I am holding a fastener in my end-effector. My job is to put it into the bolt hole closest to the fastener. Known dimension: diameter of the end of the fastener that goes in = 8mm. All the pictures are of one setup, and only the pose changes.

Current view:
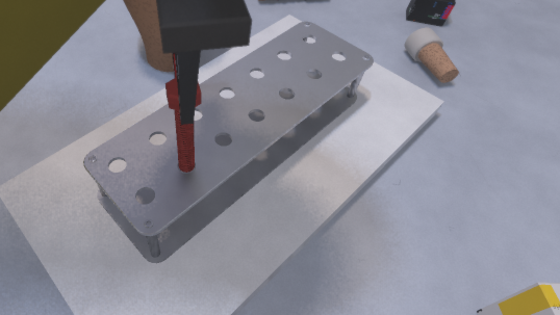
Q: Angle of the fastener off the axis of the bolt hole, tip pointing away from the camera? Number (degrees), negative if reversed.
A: 0
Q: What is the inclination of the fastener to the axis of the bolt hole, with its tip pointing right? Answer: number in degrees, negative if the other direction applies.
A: 0
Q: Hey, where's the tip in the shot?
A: (186, 165)

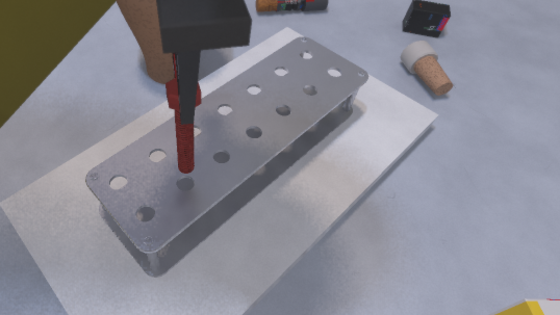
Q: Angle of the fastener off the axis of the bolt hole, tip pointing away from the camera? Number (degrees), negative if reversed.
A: -1
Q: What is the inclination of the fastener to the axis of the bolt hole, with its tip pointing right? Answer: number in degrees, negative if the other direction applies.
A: -1
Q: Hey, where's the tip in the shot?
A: (186, 167)

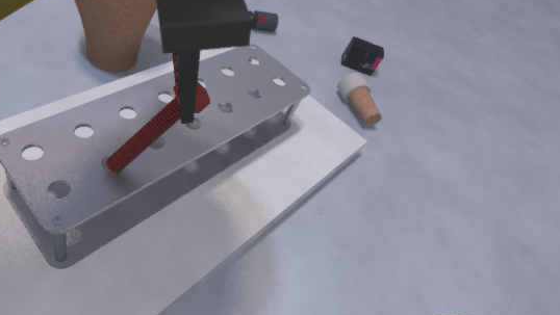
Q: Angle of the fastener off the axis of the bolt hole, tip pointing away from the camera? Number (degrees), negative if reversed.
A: -9
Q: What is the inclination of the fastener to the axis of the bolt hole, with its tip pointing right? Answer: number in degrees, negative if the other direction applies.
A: -33
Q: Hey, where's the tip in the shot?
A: (112, 166)

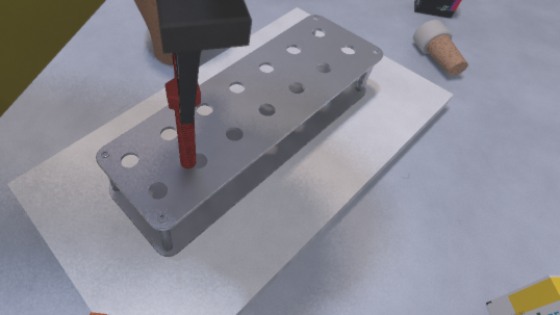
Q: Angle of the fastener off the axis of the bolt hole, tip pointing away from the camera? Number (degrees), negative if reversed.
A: 1
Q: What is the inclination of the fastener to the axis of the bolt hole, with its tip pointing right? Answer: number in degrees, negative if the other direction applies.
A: 1
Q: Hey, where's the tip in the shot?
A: (188, 162)

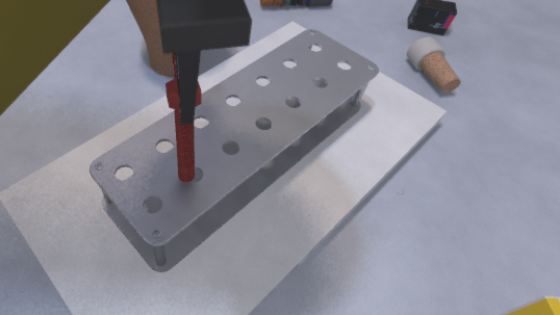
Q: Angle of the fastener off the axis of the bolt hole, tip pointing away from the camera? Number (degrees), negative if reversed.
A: -7
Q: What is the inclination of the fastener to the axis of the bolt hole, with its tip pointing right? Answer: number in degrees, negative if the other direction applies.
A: 1
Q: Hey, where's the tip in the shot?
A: (186, 176)

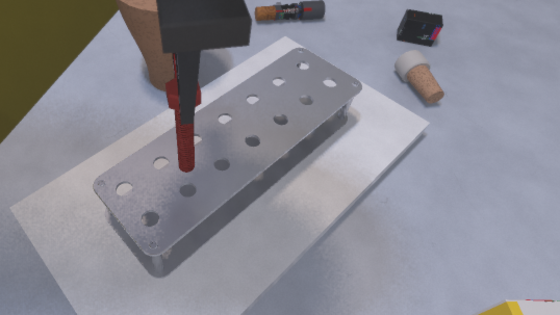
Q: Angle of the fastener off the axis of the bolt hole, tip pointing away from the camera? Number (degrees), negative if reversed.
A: 0
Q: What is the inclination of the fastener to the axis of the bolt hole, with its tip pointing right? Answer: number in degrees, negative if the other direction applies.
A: 0
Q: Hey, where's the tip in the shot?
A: (186, 166)

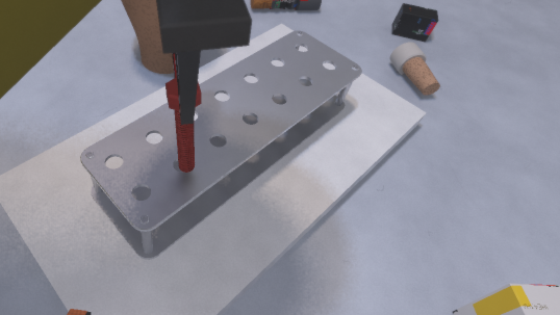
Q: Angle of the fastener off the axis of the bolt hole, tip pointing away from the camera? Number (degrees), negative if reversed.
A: 1
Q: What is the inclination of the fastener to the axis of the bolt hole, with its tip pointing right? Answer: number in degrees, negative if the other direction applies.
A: 3
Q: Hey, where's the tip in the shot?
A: (186, 166)

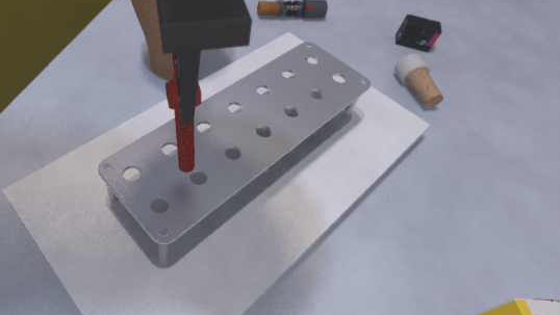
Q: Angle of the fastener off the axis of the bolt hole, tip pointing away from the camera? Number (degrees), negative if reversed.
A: 1
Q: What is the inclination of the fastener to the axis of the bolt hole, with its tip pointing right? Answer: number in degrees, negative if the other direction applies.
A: 5
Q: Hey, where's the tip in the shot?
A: (186, 166)
